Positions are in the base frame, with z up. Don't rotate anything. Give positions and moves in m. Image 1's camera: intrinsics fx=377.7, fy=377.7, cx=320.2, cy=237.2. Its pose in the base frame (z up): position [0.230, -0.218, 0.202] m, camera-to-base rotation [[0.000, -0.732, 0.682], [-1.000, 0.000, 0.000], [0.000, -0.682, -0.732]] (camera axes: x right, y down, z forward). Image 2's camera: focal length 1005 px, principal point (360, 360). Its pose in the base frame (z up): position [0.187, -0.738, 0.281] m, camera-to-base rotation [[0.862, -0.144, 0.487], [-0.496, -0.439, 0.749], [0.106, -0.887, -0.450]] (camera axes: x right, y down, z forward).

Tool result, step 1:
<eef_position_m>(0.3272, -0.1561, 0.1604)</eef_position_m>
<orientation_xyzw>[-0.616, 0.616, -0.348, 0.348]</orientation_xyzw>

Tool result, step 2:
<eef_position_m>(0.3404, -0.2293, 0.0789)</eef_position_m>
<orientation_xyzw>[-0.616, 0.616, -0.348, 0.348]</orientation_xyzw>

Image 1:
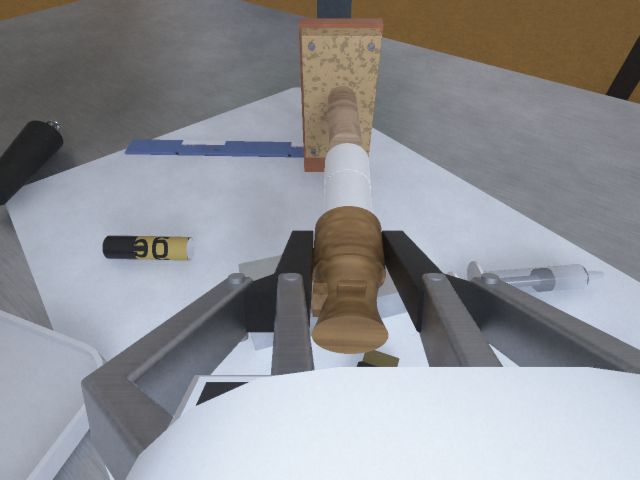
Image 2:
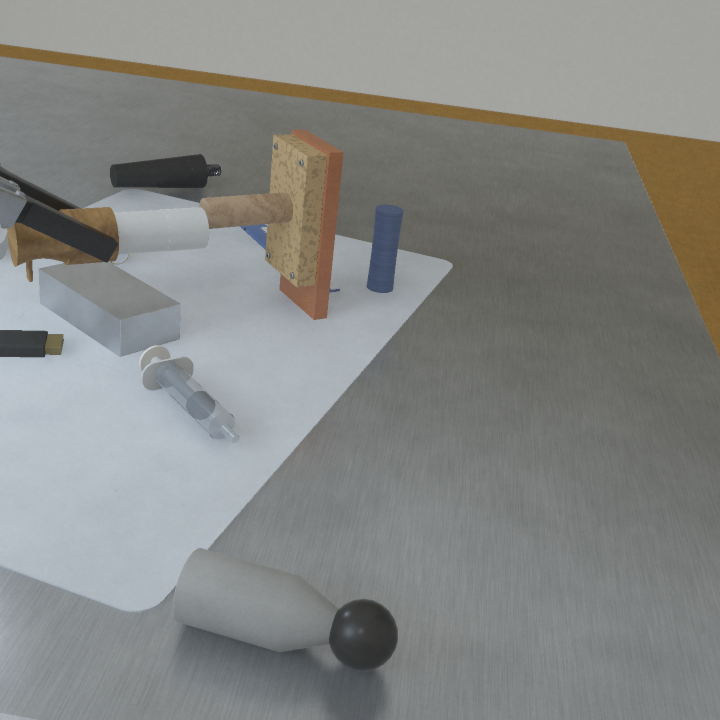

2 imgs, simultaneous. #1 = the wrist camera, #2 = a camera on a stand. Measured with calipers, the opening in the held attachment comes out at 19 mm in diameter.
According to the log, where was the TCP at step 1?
(0.3272, -0.1561, 0.1604)
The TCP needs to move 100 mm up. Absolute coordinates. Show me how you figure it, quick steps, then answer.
Now at (0.3404, -0.2293, 0.0789)
Move by (0.0000, 0.0000, 0.1000)
x: 0.3404 + 0.0000 = 0.3404
y: -0.2293 + 0.0000 = -0.2293
z: 0.0789 + 0.1000 = 0.1789
Final answer: (0.3404, -0.2293, 0.1789)
